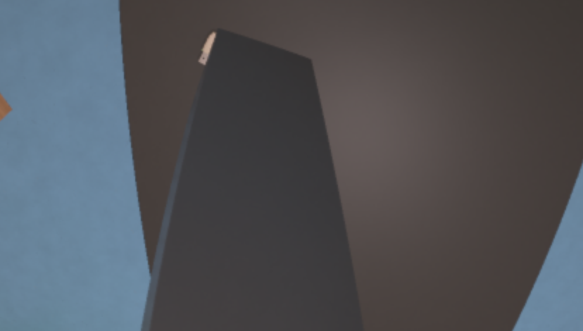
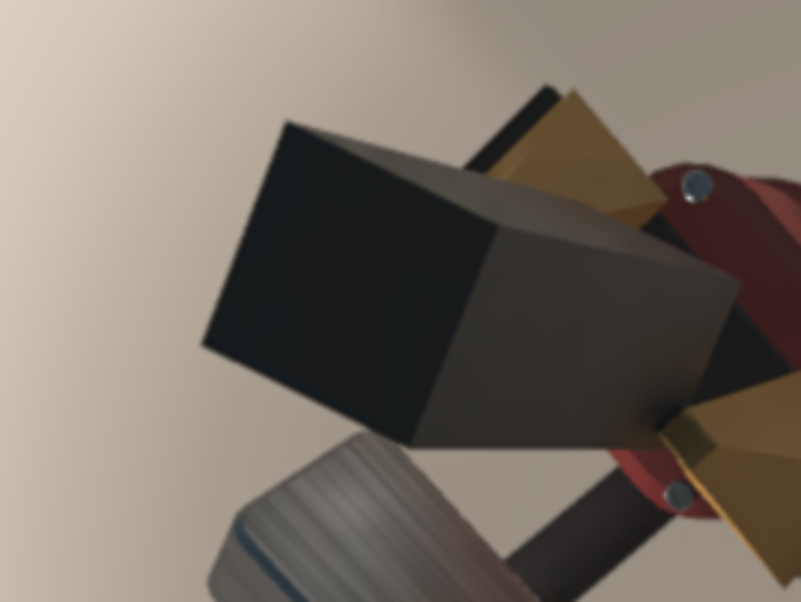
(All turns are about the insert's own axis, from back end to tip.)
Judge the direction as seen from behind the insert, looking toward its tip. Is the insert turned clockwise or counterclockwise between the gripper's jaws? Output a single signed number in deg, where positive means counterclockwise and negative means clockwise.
-23
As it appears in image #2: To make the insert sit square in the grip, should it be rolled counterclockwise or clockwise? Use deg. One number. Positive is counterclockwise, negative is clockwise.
-23
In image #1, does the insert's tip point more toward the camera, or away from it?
Away
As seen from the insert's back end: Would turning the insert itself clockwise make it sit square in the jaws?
No
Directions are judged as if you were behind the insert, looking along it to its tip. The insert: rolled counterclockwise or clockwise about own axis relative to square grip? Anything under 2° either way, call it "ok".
Clockwise
